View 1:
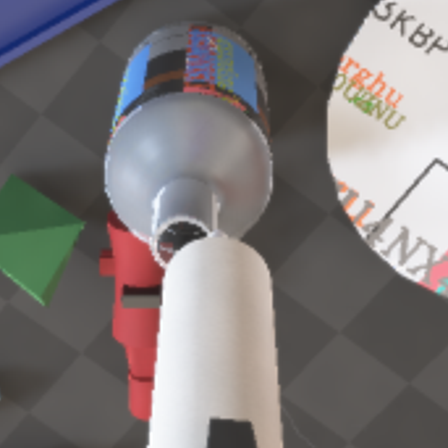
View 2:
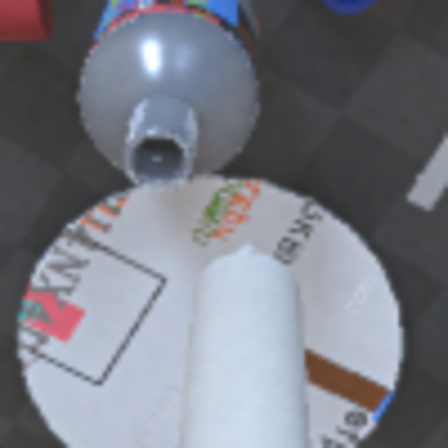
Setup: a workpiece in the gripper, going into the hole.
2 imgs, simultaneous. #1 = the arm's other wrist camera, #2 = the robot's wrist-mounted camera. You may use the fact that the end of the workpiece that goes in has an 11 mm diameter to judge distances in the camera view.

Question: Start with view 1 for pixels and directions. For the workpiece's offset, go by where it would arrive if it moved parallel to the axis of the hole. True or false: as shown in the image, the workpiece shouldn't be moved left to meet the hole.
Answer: False
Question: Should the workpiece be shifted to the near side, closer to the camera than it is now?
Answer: No
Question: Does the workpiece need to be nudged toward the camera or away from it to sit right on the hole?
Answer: Away from it
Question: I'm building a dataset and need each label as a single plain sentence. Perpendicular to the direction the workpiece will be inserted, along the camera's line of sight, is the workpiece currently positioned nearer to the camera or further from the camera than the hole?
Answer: It is positioned nearer to the camera.
